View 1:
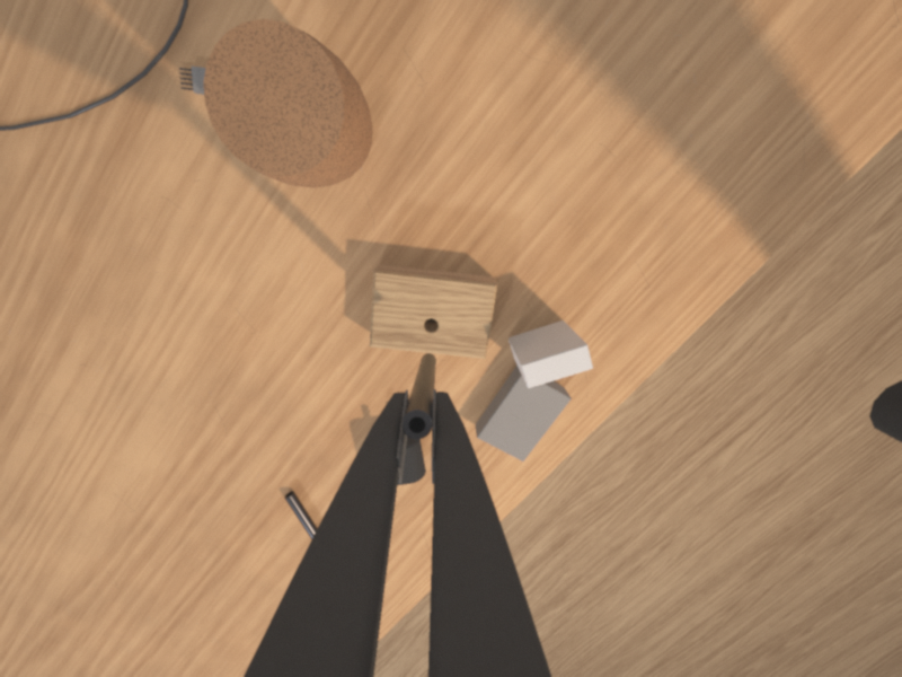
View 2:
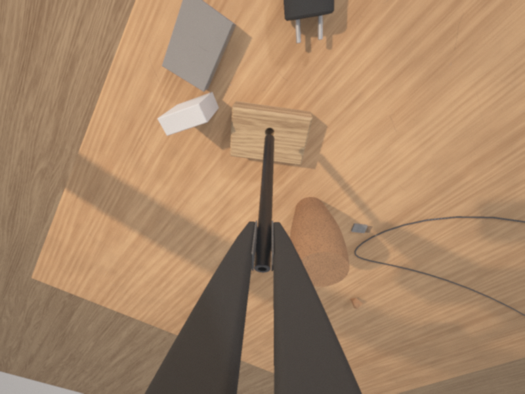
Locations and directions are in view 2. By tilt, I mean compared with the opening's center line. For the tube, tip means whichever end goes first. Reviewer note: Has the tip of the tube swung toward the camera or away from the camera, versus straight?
The tip has swung 13° toward the camera.
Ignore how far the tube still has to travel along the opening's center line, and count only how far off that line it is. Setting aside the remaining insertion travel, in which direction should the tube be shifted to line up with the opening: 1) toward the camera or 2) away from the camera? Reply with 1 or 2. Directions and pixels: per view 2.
2
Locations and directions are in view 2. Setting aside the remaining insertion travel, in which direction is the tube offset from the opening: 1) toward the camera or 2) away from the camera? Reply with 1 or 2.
1
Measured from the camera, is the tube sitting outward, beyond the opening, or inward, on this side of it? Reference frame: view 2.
Inward
